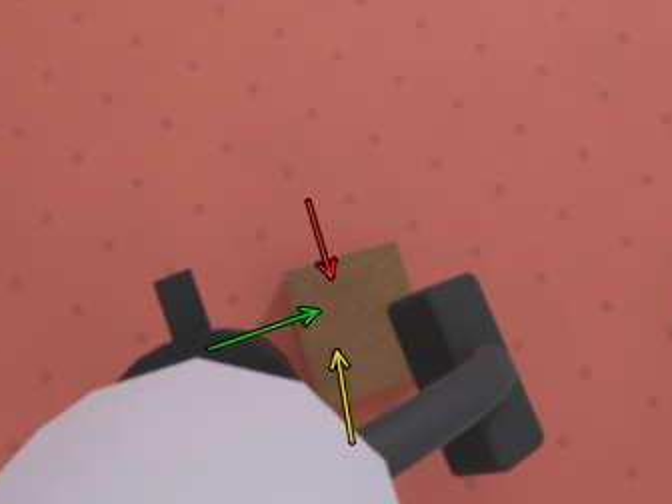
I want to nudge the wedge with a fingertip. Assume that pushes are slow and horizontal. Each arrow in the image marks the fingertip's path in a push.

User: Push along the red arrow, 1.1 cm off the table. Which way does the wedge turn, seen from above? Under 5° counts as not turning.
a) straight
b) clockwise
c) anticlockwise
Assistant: a
